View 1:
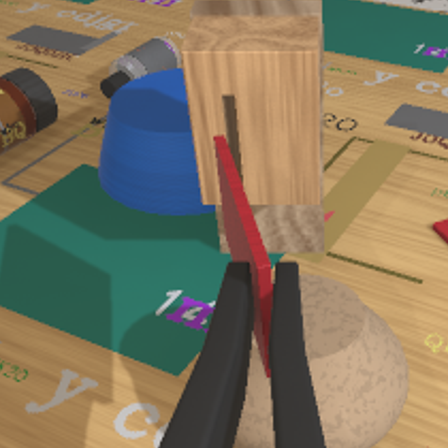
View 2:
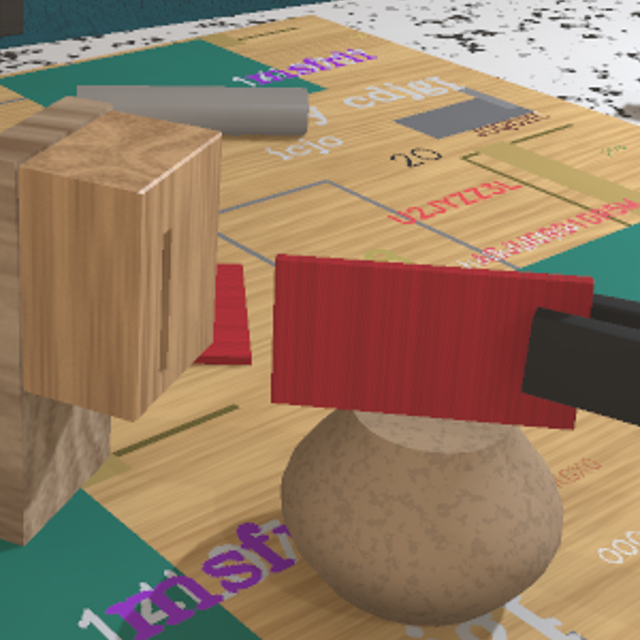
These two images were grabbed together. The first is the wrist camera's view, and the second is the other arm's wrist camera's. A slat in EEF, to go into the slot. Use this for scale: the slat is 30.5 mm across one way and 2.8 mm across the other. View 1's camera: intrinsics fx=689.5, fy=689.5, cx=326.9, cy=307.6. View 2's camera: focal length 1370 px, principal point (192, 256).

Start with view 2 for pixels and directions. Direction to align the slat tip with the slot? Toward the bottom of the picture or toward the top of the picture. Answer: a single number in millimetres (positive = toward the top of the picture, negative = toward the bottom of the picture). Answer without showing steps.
-0.3

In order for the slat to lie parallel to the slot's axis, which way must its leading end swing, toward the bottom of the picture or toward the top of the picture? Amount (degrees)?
9° up

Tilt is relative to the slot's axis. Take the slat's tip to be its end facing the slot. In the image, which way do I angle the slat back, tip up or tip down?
Tip up

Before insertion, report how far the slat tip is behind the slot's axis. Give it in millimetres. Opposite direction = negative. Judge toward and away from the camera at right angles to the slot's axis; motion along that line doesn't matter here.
-0.2

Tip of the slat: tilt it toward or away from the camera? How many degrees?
Away, 13°

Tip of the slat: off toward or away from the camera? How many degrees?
Toward, 13°
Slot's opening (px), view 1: (233, 146)
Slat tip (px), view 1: (224, 188)
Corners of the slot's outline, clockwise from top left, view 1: (221, 95), (234, 95), (244, 192), (232, 192)
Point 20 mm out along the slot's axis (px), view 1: (226, 183)
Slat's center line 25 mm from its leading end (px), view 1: (241, 239)
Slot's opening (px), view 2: (165, 304)
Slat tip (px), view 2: (273, 329)
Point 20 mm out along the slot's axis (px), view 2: (259, 327)
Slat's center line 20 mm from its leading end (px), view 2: (379, 338)
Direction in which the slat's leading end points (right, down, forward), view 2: [-0.99, -0.07, 0.15]
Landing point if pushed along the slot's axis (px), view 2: (165, 302)
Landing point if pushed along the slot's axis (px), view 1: (233, 145)
